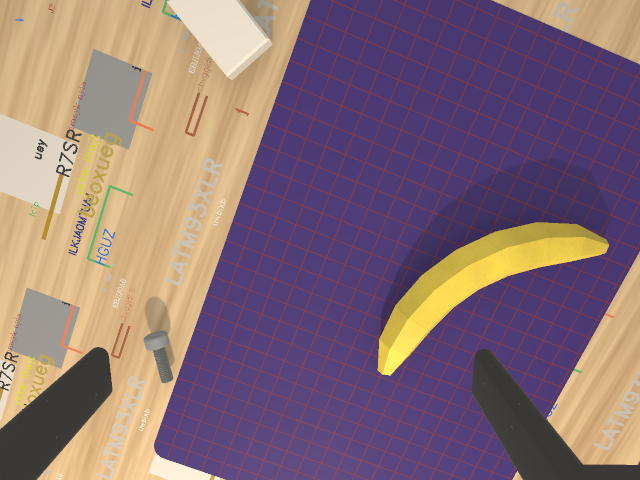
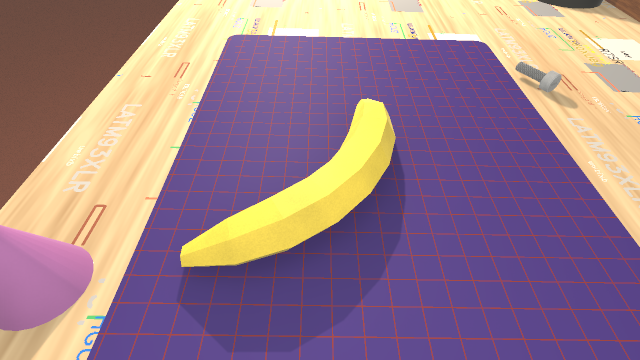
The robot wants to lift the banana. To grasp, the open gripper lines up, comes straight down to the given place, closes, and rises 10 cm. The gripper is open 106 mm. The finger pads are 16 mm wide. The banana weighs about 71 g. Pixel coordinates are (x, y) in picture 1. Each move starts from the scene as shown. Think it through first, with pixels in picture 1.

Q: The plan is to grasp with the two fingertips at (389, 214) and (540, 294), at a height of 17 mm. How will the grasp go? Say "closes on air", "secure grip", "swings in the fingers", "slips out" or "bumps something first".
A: Way in: clear.
The fingers overlap it by 9 mm from their tips.
They meet a corner or a slope.
That's too steep for friction to hold.
Answer: slips out

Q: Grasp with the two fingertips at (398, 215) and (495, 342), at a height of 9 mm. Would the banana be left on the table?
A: Way in: clear.
The fingers overlap it by 17 mm from their tips.
Width at the pads: 29 mm
Once gripped, the pads press on it head-on.
Weight: about 71 g
Center of mass: (473, 280), 15 mm horizontally from the middle of where it's gripped
The pads can hold that.
Answer: No.

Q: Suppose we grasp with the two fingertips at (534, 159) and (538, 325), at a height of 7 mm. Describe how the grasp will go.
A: Way in: clear.
The fingers overlap it by 18 mm from their tips.
Width at the pads: 28 mm
Once gripped, the pads press on it about 5° from head-on.
Weight: about 71 g
Center of mass: (473, 280), 44 mm horizontally from the middle of where it's gripped
The pads can hold that.
Answer: It's held firmly, and lifts cleanly.

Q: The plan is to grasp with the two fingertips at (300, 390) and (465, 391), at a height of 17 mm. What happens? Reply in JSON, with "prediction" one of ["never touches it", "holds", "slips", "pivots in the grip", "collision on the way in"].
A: Way in: clear.
Between the pads: nothing. They close 8 mm short of it.
Answer: {"prediction": "never touches it"}

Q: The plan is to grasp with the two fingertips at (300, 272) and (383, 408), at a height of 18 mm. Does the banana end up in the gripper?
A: Way in: clear.
Between the pads: nothing. They close 14 mm to the side of it.
Answer: No

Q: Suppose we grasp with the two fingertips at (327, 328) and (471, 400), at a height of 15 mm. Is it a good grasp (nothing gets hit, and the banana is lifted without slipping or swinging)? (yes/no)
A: Way in: clear.
The fingers overlap it by 5 mm from their tips.
They meet a corner or a slope.
That's too steep for friction to hold.
Answer: no
